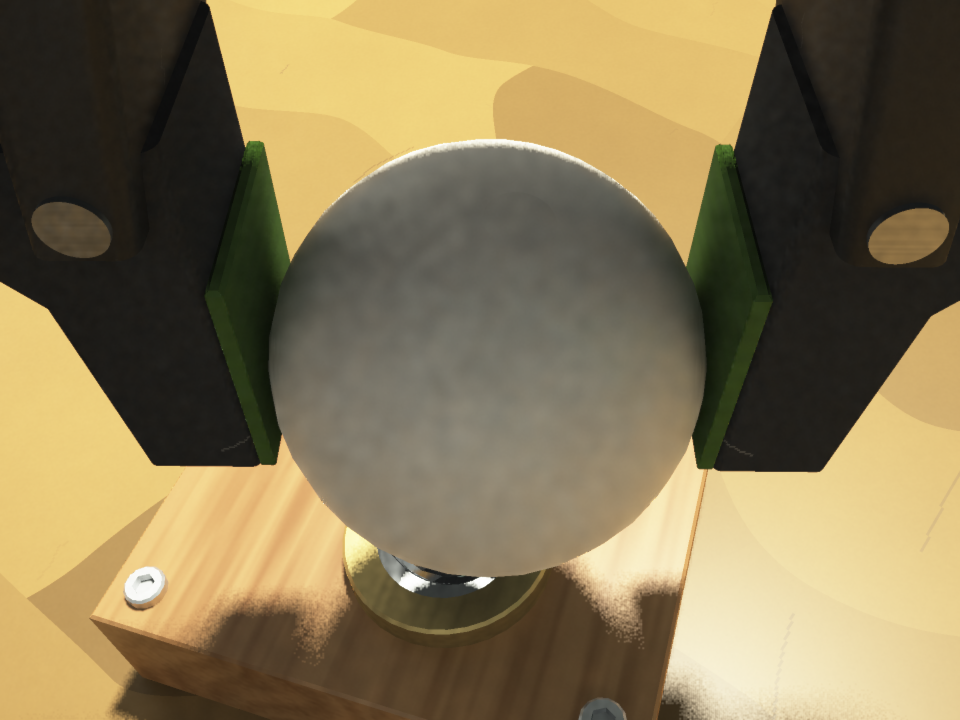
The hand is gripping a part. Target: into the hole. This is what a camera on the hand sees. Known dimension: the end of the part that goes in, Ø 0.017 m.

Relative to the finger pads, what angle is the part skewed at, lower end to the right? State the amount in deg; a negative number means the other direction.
-7
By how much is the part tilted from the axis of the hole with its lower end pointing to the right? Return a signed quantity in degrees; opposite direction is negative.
-9
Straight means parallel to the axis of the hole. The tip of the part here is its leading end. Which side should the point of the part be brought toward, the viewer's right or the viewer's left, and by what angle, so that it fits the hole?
The viewer's right, 9°
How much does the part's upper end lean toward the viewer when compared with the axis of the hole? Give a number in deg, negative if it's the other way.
12
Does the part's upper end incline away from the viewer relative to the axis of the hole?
No
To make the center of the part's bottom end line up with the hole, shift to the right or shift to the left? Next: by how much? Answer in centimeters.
0.0 cm
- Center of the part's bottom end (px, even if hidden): (447, 522)
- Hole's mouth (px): (446, 532)
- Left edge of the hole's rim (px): (377, 547)
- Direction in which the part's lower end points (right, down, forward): [-0.12, 0.52, 0.84]
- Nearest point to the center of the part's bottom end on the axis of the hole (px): (445, 523)
